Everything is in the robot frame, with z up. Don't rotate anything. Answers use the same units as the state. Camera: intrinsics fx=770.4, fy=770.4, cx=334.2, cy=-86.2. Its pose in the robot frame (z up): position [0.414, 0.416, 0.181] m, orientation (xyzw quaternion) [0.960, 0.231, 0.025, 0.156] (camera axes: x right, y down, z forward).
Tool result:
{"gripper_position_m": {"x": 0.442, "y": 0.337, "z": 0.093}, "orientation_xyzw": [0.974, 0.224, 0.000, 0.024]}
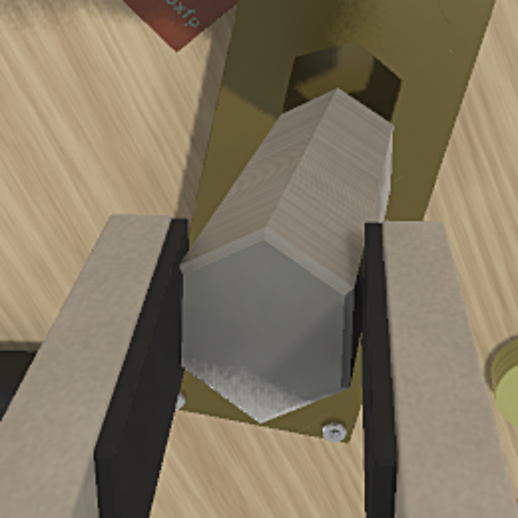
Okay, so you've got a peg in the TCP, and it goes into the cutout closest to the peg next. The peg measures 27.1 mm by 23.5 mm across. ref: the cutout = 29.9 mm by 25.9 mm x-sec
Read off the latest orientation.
[0.974, 0.224, 0.000, 0.024]
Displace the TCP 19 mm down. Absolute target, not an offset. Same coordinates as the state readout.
{"x": 0.442, "y": 0.337, "z": 0.074}
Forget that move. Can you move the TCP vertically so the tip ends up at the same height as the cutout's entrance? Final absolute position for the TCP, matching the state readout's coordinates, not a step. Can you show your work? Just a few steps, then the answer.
Now at {"x": 0.442, "y": 0.337, "z": 0.093}
Move by {"x": 0.000, "y": 0.000, "z": -0.022}
x: 0.442 + 0.000 = 0.442
y: 0.337 + 0.000 = 0.337
z: 0.093 - 0.022 = 0.071
Final answer: {"x": 0.442, "y": 0.337, "z": 0.071}
